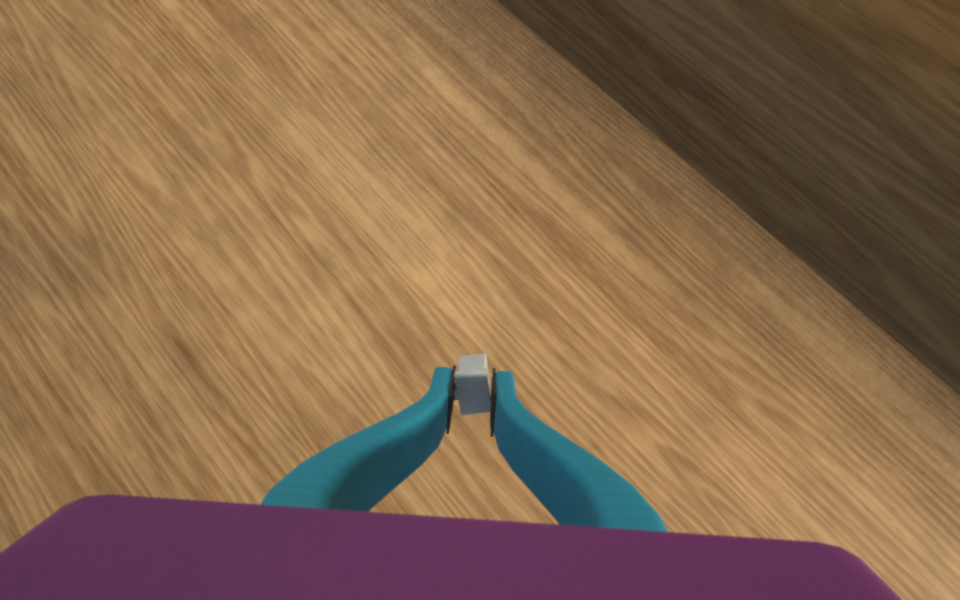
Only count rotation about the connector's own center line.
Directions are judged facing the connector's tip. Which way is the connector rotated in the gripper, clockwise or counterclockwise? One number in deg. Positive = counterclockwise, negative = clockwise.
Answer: -12
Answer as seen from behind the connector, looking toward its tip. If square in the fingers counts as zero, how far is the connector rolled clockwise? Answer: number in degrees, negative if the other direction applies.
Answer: -12
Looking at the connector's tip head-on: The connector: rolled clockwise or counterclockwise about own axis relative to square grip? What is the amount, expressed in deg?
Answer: clockwise, 12 deg
